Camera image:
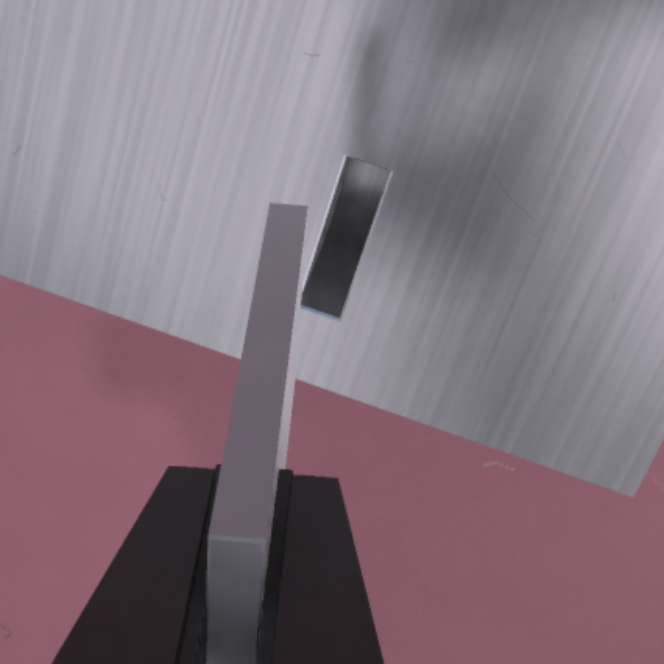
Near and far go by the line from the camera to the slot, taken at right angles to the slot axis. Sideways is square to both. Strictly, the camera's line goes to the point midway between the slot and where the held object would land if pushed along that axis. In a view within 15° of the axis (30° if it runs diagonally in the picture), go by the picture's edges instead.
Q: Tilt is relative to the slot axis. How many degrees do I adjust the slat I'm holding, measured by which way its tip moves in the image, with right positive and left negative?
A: 9°
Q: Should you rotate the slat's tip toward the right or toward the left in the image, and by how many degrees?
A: Toward the right, 9°
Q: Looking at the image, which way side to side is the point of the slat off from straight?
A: Left
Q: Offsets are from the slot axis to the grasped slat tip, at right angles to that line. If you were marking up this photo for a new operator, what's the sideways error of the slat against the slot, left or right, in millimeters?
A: Left, 4.0 mm
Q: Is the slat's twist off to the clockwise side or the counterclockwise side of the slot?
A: counterclockwise
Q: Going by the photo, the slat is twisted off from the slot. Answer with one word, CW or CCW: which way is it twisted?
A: CCW
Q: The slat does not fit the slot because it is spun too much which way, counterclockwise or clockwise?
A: counterclockwise
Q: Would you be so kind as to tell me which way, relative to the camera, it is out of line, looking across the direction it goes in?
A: Toward the camera
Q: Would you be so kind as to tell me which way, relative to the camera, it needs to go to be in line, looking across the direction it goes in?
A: Away from the camera
